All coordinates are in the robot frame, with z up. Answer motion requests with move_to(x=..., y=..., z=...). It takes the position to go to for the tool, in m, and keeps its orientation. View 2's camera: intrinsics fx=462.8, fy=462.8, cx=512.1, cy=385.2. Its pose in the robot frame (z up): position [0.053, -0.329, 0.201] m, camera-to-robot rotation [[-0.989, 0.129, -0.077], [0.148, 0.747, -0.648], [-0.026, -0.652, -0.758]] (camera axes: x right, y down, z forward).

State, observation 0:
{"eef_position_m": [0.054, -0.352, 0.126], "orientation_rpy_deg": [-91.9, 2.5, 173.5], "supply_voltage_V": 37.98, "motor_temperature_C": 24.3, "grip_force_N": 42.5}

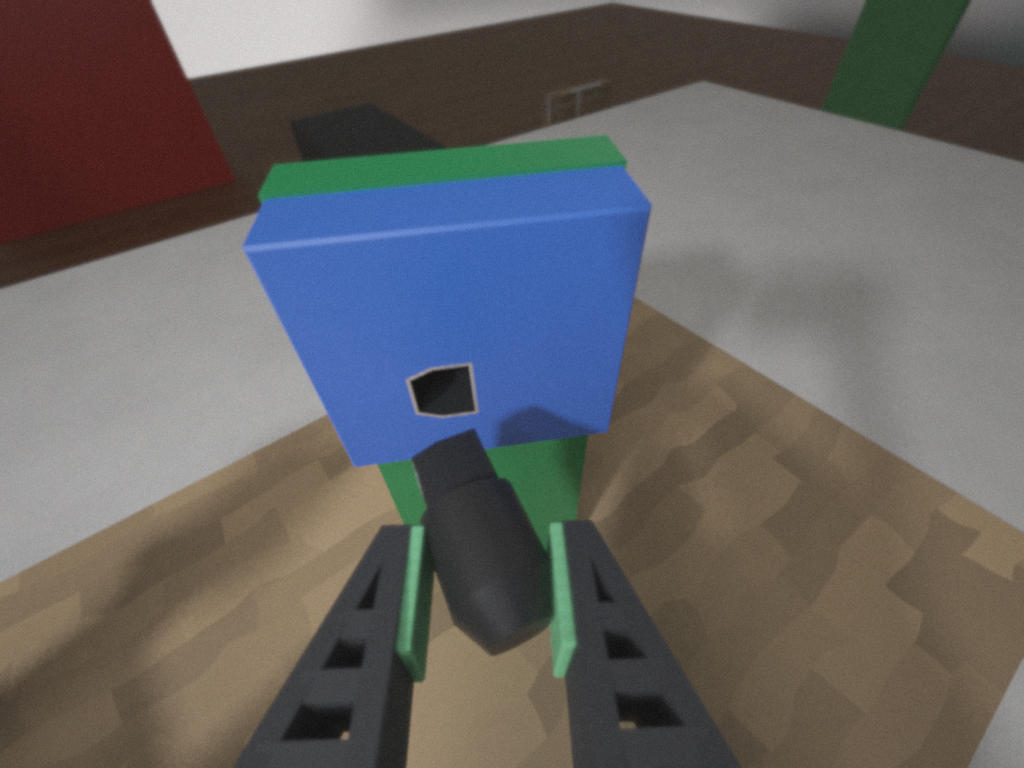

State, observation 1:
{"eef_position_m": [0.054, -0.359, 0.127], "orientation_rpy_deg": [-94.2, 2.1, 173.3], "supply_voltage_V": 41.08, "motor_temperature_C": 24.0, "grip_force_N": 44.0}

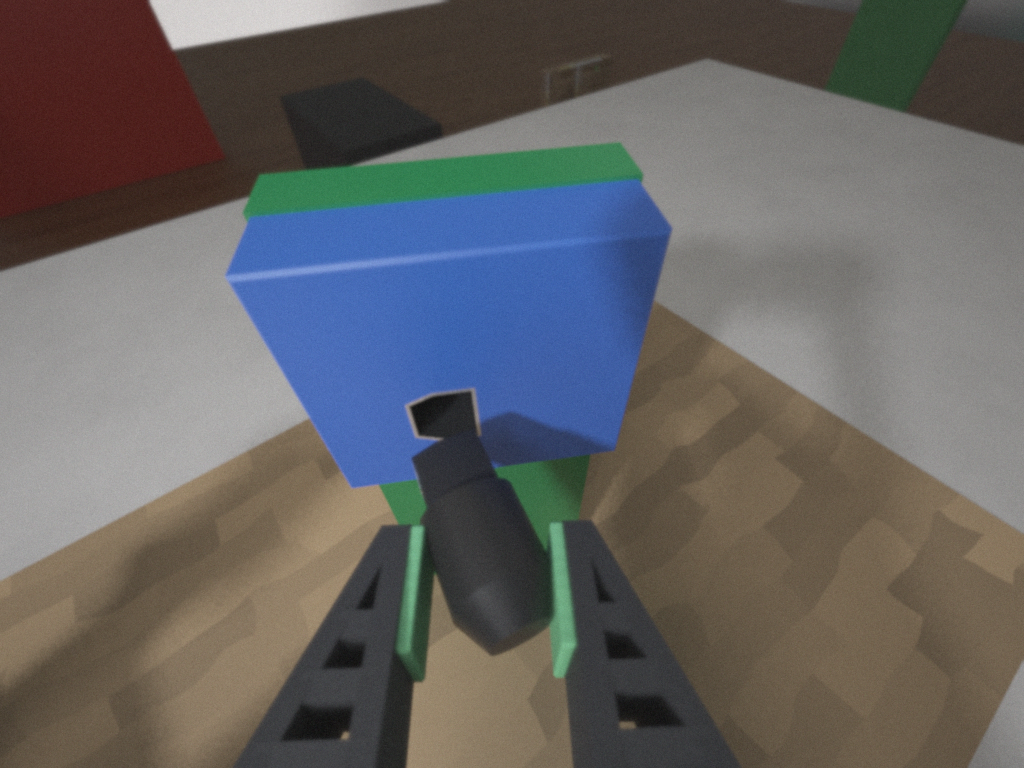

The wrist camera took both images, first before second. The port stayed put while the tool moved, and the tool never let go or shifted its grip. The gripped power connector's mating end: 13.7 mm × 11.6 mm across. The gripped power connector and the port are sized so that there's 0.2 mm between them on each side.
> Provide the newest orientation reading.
[-94.2, 2.1, 173.3]
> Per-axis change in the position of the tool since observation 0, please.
[0.000, -0.007, 0.001]
